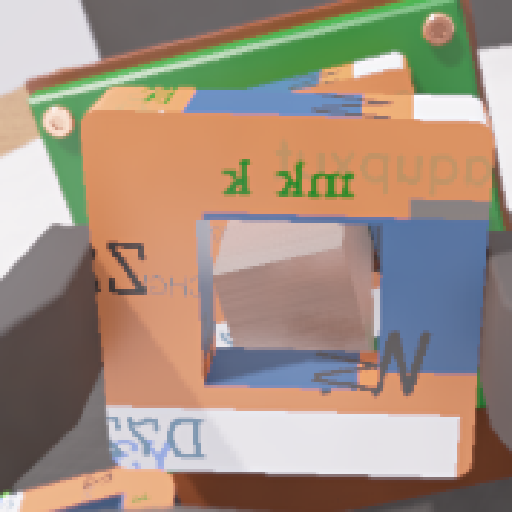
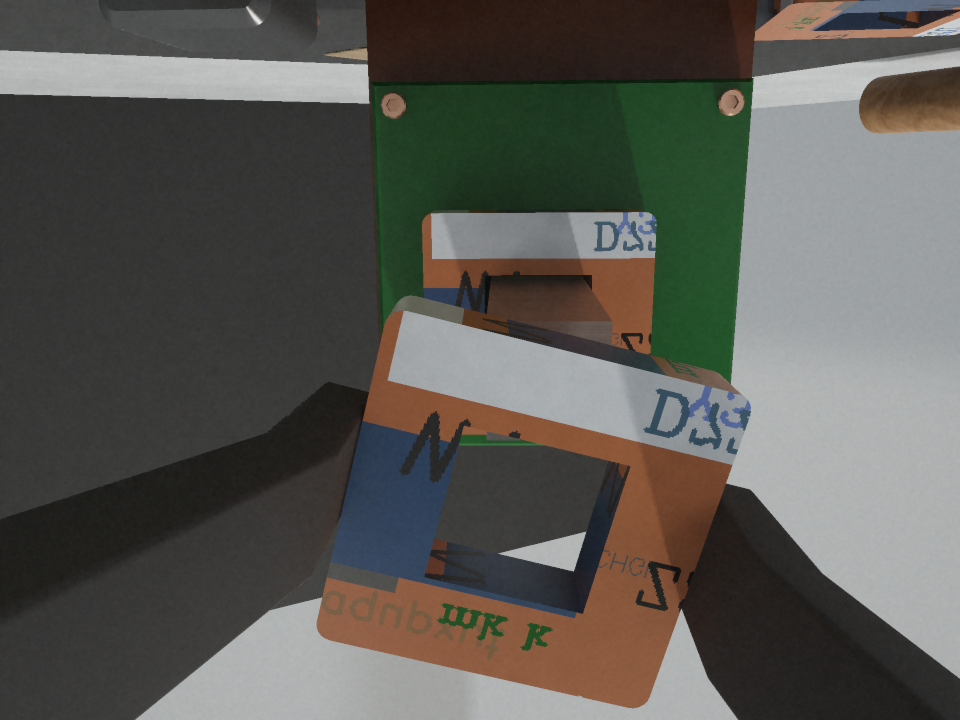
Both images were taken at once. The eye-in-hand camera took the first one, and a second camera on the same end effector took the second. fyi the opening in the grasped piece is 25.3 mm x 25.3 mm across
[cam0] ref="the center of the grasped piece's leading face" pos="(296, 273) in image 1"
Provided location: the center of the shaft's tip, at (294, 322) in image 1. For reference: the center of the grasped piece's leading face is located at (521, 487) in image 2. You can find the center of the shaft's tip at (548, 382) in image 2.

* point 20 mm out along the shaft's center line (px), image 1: (287, 376)
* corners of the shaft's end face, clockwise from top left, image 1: (210, 276), (342, 246), (374, 366), (248, 393)
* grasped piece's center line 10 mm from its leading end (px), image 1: (291, 299)
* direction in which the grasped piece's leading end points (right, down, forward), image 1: [0.01, -0.47, 0.88]
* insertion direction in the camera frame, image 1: [-0.02, -0.46, 0.89]
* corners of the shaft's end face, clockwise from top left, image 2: (485, 321), (612, 321), (608, 440), (486, 440)
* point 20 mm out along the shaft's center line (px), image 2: (554, 417)
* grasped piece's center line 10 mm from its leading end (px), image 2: (524, 514)
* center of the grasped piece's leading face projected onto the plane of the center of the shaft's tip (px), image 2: (519, 454)
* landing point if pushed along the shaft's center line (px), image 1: (301, 238)
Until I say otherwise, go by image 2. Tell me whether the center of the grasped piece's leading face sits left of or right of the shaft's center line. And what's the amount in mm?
left, 6.6 mm
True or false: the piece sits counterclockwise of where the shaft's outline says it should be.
False.
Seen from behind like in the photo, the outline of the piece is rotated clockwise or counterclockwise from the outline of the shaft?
clockwise
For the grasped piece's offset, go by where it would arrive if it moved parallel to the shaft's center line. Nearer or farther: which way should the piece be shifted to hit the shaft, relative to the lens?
Nearer
